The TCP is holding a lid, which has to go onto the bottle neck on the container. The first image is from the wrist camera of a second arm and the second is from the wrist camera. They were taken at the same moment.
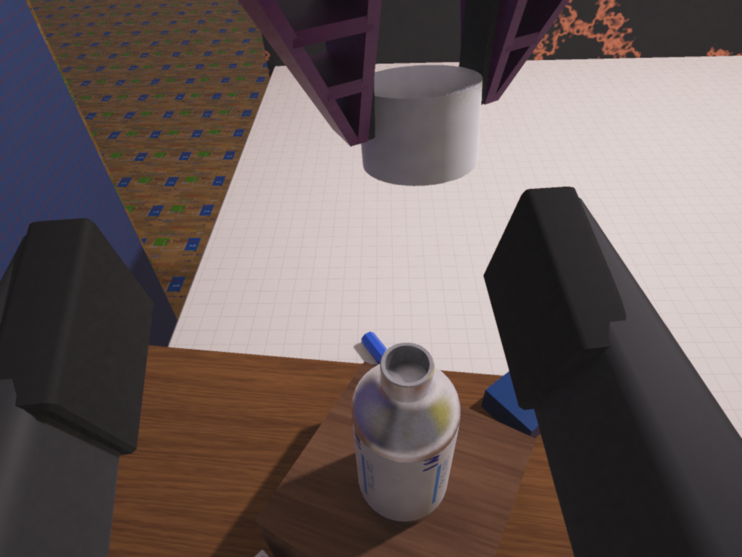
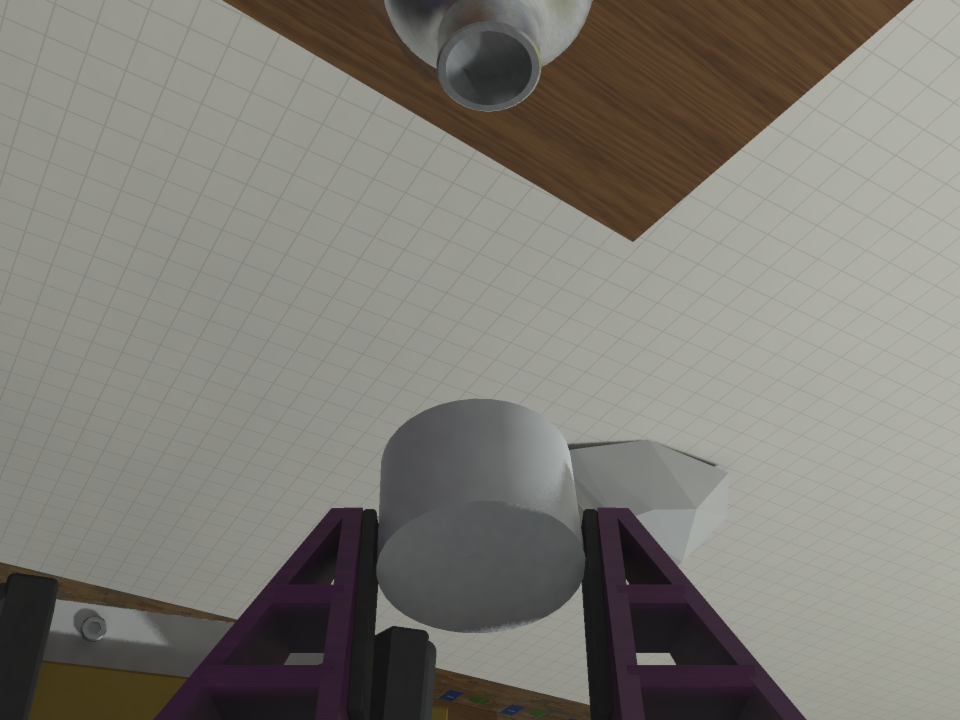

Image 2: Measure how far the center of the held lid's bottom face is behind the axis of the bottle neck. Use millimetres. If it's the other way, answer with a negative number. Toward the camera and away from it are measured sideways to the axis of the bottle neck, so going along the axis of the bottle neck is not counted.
4.6

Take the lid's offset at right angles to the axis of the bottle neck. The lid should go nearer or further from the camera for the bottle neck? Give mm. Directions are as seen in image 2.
Nearer, 4.6 mm.

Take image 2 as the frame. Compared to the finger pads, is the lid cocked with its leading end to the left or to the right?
left

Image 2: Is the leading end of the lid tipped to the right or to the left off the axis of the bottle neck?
left

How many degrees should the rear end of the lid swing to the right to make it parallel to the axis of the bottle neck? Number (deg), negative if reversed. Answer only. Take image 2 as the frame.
-2

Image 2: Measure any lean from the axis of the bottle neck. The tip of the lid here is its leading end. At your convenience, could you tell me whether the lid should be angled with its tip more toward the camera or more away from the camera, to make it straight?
Toward

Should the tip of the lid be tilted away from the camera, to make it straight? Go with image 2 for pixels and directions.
No

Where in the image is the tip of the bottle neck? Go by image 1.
(407, 363)

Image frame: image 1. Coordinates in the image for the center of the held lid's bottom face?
(419, 161)

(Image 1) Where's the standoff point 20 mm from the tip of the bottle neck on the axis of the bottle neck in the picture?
(408, 326)

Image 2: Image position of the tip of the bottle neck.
(488, 69)

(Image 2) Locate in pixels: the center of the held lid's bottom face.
(475, 466)

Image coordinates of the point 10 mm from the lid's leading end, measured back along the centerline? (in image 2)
(479, 525)

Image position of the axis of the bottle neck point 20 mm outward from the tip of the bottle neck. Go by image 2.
(489, 138)

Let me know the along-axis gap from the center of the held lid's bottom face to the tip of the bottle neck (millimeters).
83.0

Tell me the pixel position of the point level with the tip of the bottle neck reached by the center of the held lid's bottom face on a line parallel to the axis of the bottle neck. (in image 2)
(477, 90)

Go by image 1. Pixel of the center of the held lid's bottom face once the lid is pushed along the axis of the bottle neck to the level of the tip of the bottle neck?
(409, 375)

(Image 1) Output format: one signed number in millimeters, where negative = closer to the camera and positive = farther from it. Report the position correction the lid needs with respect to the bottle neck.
5.0
